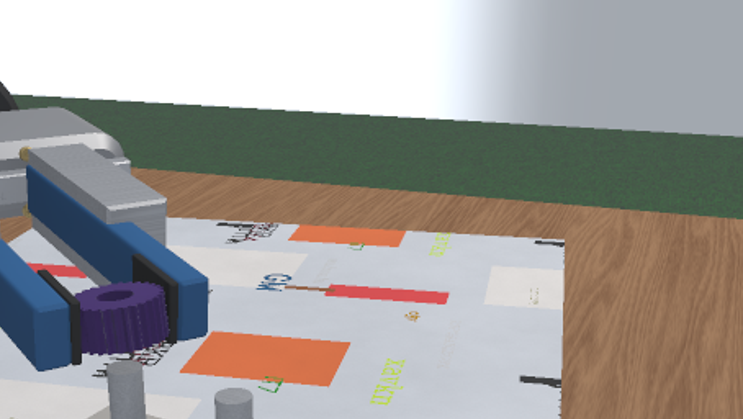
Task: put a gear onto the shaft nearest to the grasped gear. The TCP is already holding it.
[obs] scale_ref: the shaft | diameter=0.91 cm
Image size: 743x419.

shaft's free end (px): (124, 367)
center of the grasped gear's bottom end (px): (121, 338)
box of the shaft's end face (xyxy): [106, 360, 142, 374]
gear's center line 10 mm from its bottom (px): (115, 300)
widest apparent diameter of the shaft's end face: 36 px
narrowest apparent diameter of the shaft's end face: 14 px
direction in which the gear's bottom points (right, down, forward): [0.09, 0.94, 0.32]
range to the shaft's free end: 27.0 cm
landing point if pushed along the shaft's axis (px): (123, 366)

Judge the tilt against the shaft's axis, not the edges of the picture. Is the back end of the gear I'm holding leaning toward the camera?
No.

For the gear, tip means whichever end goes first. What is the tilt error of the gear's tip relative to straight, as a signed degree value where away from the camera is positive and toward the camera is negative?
-4°

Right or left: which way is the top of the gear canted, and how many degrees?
Left, 4 degrees

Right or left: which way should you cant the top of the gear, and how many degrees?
Right, 4 degrees
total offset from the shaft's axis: 0.7 mm
